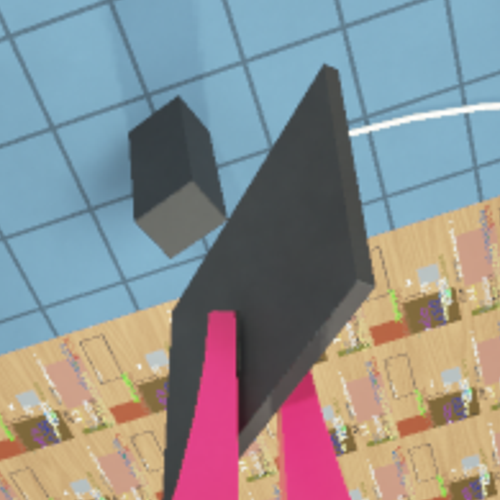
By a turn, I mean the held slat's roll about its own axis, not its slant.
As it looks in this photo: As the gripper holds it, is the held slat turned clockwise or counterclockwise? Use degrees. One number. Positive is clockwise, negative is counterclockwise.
23

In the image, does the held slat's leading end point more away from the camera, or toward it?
Away
